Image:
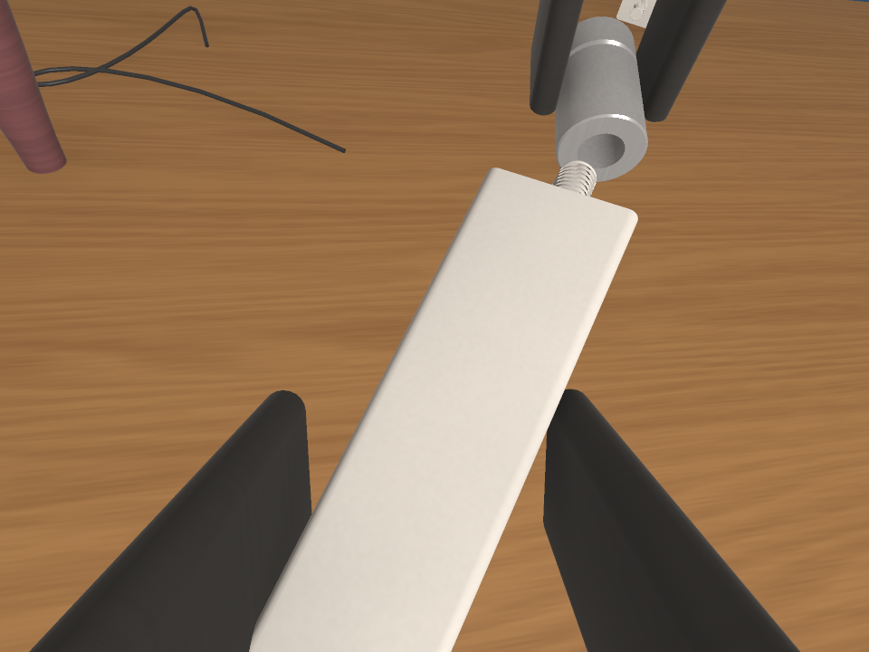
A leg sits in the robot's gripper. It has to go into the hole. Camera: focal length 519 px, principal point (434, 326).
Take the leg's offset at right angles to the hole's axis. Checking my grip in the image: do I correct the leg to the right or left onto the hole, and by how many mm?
Right, 5 mm
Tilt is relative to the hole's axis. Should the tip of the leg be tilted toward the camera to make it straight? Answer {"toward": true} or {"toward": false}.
{"toward": true}
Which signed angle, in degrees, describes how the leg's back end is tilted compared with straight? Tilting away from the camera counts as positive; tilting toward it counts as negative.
-13.0°
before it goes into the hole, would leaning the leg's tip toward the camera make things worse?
no
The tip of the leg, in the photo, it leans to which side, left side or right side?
right
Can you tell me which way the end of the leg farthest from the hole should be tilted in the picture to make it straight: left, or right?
Right
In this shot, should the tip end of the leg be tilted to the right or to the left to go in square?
It should be tilted to the left.
